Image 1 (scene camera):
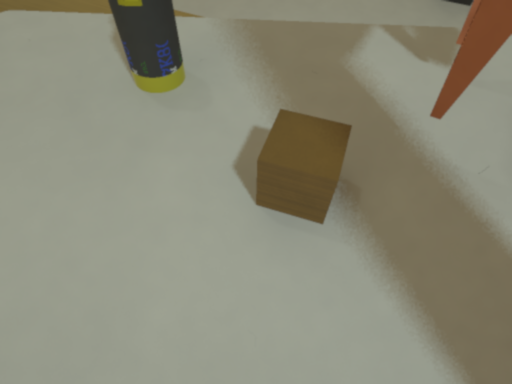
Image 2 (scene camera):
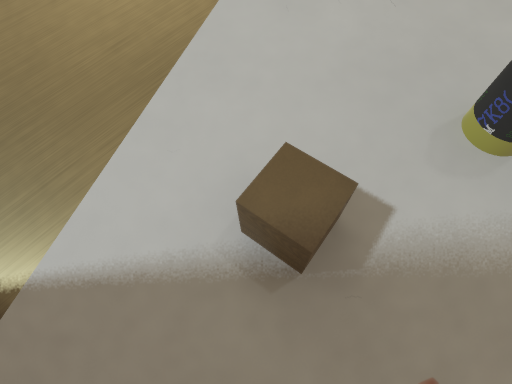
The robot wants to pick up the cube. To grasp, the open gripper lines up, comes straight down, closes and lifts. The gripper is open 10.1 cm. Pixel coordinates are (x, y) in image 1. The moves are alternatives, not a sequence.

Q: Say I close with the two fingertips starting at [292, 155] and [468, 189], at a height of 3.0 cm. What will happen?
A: A finger hits the cube on the way in.

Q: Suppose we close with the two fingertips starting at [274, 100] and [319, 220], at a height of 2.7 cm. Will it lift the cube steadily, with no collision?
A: Yes

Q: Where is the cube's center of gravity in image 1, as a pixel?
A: [301, 167]

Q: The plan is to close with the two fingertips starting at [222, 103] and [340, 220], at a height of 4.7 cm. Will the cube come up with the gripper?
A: No.

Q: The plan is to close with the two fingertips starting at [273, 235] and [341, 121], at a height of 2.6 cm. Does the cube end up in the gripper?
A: Yes.

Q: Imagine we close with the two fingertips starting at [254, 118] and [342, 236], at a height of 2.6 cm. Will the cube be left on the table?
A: Yes

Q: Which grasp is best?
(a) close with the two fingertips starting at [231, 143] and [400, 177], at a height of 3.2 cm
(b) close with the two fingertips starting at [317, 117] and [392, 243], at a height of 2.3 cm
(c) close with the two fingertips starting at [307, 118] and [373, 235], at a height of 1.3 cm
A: (a)

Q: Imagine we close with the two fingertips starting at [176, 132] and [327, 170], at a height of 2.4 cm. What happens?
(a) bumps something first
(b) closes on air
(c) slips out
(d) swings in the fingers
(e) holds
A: a

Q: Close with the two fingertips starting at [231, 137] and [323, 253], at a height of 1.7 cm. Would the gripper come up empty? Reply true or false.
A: true
